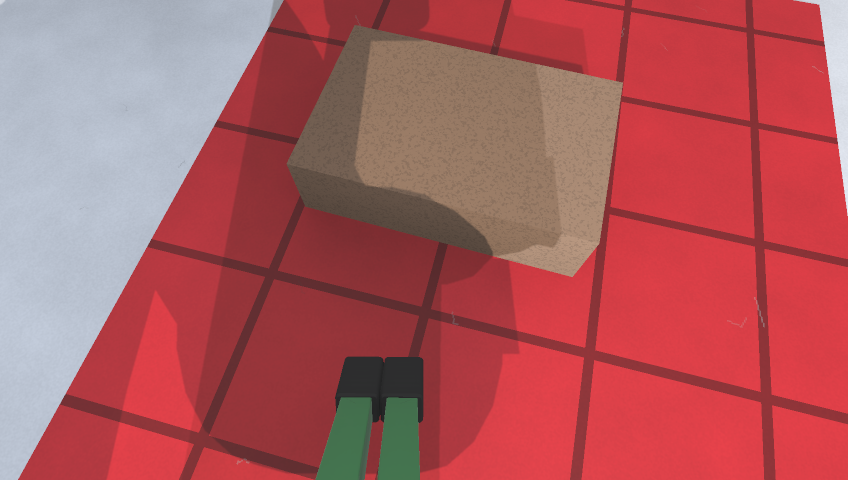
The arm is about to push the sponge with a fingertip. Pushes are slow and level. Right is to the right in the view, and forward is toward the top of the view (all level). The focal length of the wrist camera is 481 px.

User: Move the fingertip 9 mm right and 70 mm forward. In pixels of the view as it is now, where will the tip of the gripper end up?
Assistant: (418, 155)

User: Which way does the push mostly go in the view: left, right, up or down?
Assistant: up

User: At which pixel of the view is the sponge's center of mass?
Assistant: (459, 146)

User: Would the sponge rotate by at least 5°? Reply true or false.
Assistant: true

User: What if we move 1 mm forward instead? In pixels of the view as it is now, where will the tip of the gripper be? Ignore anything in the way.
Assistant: (384, 364)

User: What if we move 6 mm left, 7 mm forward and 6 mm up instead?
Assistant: (362, 337)

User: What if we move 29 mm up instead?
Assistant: (373, 344)
